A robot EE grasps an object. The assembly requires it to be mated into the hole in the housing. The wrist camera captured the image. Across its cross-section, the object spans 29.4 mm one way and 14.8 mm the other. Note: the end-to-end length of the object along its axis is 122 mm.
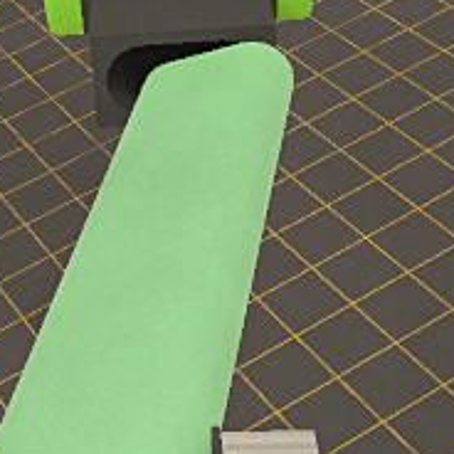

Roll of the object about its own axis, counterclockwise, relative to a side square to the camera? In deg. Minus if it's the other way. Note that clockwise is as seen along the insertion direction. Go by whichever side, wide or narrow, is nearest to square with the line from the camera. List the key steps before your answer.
Across its tip, its midline runs from x=146, y=105 to x=290, y=68
Square to the camera, that would run from x=143, y=65 to x=291, y=110
So it's rolled about 35° counterclockwise
So: 35
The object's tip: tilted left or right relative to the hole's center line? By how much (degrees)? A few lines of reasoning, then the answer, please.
Tip at x=217, y=87
50 mm back along its center line: x=171, y=232
If it were straight, that would be at x=237, y=248
The difference has a component of 64.3 px left
At about 6.42 px/mm, that's 64.3 / 6.42 = 10.0 mm
Its back end leans asin(10.0 / 50) = 12° that way, so its tip points right
So: 12° right
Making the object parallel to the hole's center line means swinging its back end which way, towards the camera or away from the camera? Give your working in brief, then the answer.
Tip at x=217, y=87
50 mm back along its center line: x=171, y=232
If it were straight, that would be at x=237, y=248
The difference has a component of 19.3 px towards the camera
At about 5.12 px/mm, that's 19.3 / 5.12 = 3.8 mm
Its back end leans asin(3.8 / 50) = 4° that way, so its tip points away from the camera
So: away
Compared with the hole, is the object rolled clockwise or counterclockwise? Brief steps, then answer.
Across its tip, its midline runs from x=146, y=105 to x=290, y=68
Matched to the hole, that would run from x=141, y=85 to x=294, y=90
So it's rolled about 18° counterclockwise
So: counterclockwise
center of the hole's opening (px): x=184, y=77
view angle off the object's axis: 28°
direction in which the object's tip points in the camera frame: [0.22, -0.51, 0.83]
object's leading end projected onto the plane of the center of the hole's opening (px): x=215, y=77
